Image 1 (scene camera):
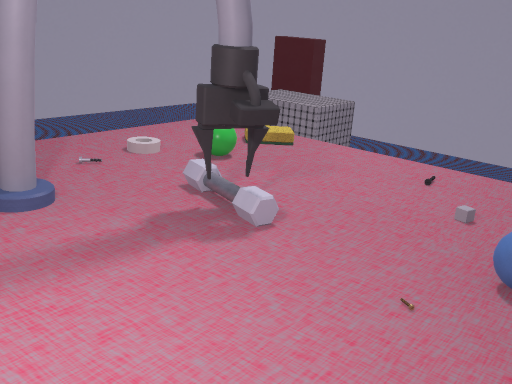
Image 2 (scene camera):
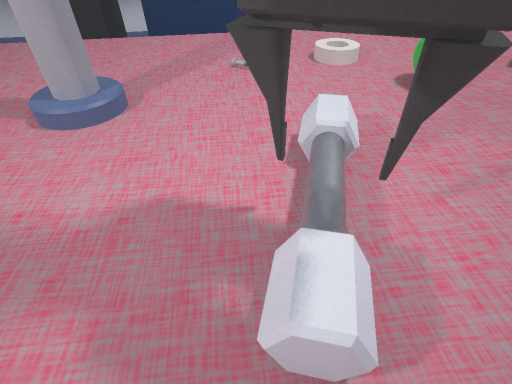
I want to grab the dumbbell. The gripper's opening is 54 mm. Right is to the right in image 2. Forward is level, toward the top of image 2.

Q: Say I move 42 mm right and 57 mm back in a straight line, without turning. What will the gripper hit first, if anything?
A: Nothing
